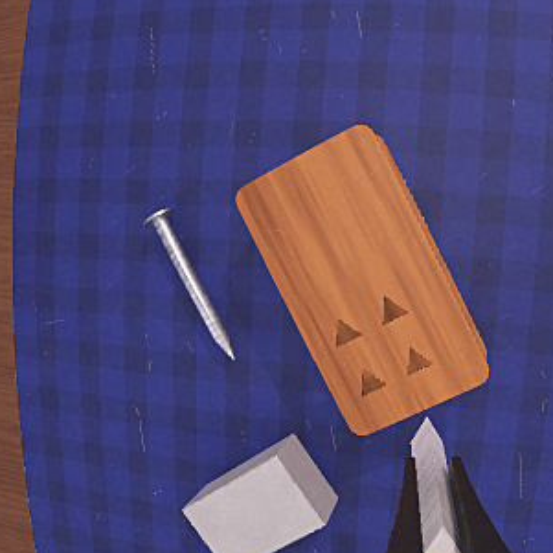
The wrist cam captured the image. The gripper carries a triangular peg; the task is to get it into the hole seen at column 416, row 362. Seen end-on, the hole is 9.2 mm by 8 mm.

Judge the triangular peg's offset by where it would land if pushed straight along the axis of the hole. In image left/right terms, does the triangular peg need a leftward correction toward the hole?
Yes
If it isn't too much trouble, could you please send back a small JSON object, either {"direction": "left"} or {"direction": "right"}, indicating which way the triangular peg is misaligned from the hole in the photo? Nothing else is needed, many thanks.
{"direction": "right"}
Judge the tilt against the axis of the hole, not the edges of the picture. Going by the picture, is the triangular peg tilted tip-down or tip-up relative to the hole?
tip-up
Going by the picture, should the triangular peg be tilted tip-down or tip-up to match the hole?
tip-down
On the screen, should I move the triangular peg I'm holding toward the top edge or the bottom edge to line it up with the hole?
top
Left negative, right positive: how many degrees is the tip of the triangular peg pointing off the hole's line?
-7°
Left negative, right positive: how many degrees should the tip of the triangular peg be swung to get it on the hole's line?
7°
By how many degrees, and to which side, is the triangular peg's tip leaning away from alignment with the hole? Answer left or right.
7 degrees, left
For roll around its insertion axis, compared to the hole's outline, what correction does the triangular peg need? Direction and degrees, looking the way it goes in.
Counterclockwise 26°
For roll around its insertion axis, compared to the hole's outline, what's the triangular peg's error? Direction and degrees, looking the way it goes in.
Clockwise 26°
